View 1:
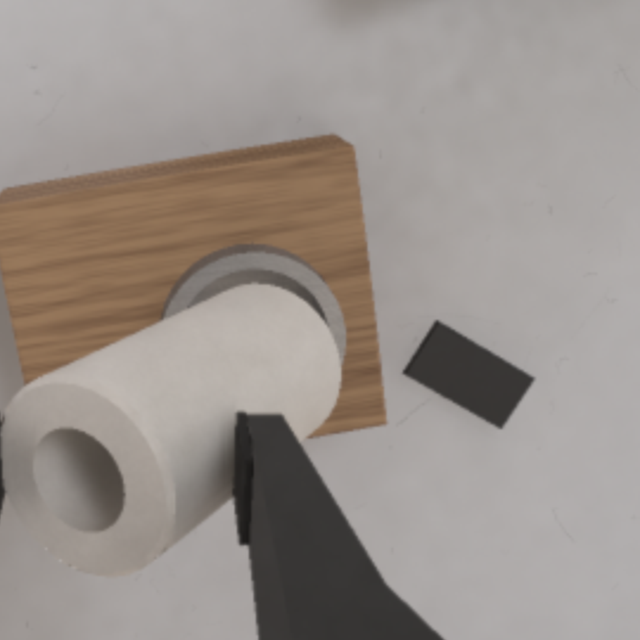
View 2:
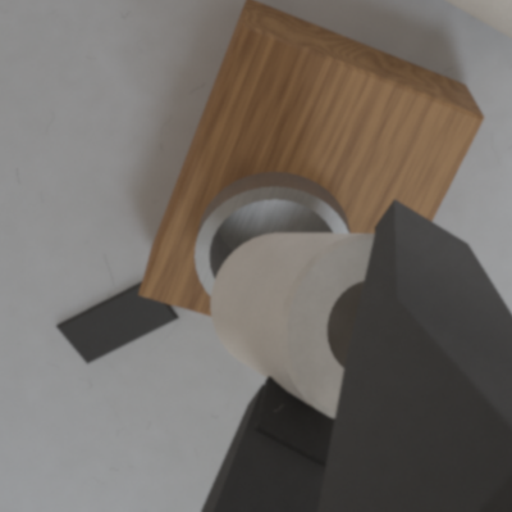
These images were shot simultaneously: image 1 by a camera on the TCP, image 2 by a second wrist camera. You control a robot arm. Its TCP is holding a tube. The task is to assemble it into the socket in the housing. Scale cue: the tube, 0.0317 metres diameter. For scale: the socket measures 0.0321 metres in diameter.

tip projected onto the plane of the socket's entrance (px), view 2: (279, 261)
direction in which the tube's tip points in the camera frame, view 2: [-0.37, 0.07, 0.93]
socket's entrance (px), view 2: (274, 257)
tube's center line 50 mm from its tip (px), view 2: (352, 322)
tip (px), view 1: (264, 364)
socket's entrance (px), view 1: (253, 344)
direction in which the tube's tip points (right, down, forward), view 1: [0.53, -0.20, 0.82]
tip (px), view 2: (279, 301)
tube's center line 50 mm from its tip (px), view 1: (118, 456)
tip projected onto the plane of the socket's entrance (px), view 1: (255, 336)
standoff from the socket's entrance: 18 mm

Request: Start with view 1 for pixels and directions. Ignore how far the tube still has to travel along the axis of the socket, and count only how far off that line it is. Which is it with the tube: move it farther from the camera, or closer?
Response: Move it farther from the camera, 1 mm.

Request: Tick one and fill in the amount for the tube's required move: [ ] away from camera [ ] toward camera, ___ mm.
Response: Away from camera, 1 mm
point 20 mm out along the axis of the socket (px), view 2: (273, 302)

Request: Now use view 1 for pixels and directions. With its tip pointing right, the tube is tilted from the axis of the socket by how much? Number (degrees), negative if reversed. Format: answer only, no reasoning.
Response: 30.3

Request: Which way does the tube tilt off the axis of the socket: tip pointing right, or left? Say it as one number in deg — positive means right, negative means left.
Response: 30.3

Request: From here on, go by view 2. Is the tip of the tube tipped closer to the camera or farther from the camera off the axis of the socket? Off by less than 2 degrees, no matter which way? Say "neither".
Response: farther

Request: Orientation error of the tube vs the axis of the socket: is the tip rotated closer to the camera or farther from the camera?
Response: farther

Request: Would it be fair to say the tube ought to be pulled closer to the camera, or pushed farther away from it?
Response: pulled

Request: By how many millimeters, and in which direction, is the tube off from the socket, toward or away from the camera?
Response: 1 mm away from the camera
